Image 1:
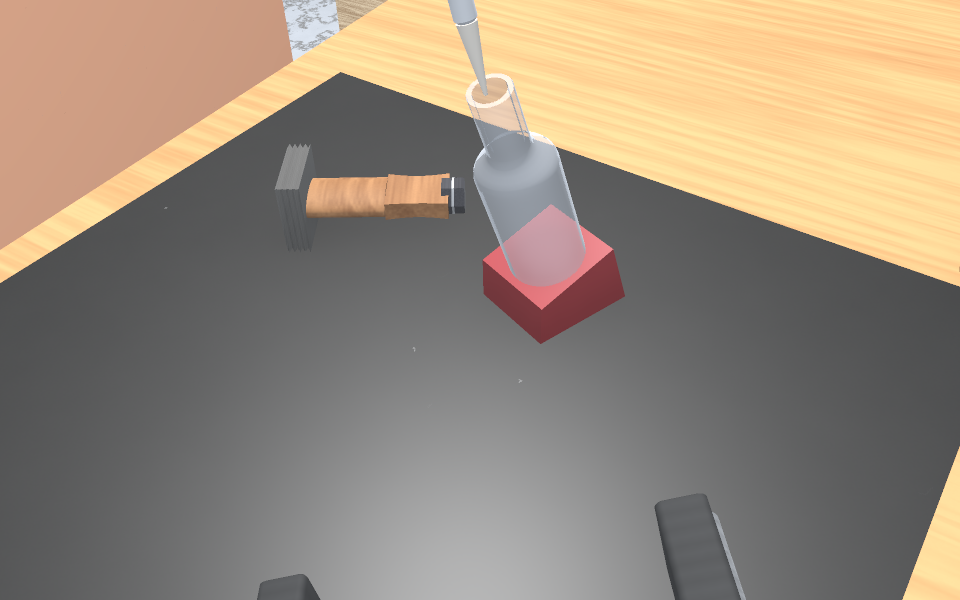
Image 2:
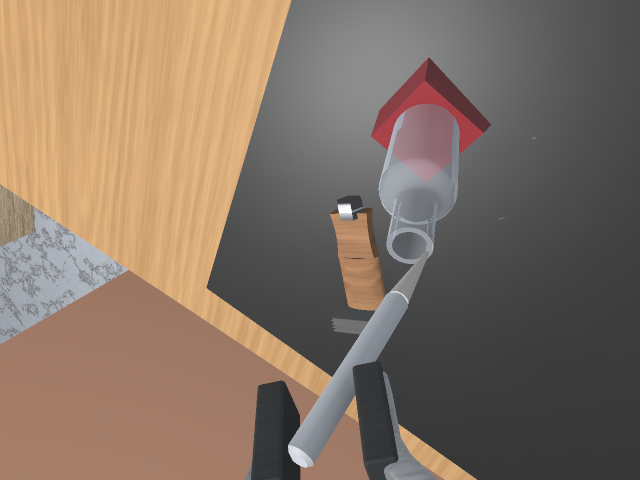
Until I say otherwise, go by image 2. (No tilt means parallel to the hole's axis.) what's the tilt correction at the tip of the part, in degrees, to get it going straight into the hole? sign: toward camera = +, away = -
-4°

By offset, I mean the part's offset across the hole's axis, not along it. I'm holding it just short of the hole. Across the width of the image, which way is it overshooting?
To the right.

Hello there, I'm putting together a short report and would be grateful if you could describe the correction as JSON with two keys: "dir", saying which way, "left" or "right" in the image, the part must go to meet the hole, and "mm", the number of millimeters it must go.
{"dir": "left", "mm": 6}

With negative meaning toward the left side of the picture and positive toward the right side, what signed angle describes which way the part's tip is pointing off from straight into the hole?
+18°

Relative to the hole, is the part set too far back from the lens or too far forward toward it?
Too far forward toward the lens, 1 mm.

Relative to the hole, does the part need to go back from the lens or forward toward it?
Back from the lens, 1 mm.
